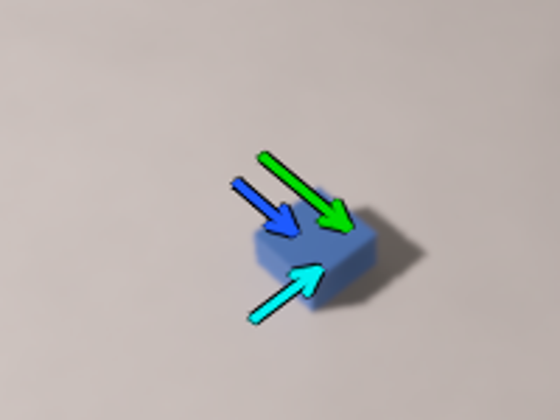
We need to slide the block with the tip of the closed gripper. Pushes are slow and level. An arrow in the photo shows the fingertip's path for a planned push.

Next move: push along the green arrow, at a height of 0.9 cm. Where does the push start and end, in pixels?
From (263, 157) to (346, 226)

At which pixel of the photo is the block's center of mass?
(315, 248)

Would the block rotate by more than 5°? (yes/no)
yes
